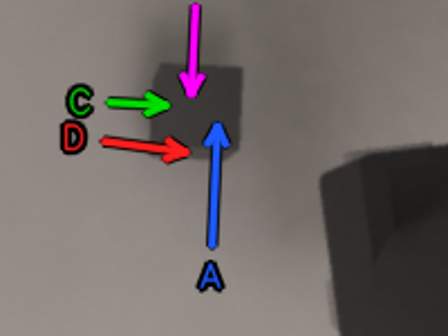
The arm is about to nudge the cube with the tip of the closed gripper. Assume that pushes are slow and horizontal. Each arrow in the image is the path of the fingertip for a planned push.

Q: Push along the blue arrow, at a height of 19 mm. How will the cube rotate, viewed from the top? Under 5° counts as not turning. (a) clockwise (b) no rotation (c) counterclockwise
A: c
